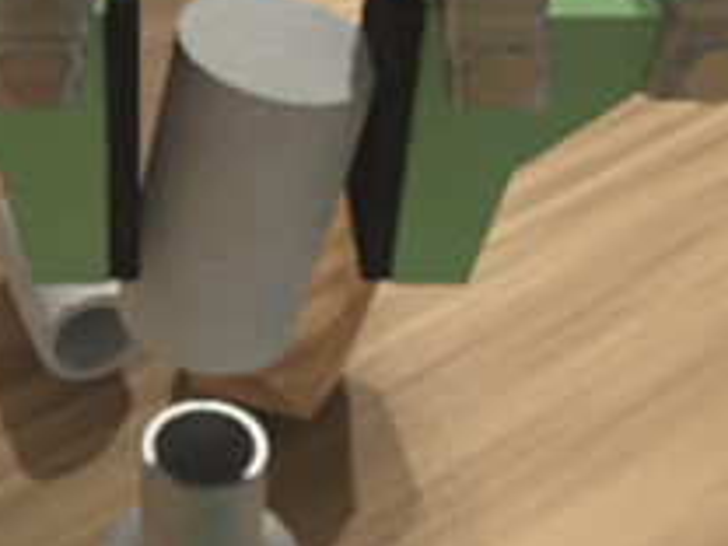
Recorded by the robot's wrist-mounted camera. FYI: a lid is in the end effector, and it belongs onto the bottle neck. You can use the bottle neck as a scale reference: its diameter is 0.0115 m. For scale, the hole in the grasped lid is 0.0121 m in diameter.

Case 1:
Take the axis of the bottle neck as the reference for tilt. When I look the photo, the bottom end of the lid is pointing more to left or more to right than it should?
left
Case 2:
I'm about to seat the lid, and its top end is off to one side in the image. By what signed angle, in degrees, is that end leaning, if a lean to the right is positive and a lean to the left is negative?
10°
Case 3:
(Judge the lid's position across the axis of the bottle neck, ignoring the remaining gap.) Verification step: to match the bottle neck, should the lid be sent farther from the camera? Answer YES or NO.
NO
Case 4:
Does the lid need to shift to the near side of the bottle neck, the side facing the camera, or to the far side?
near
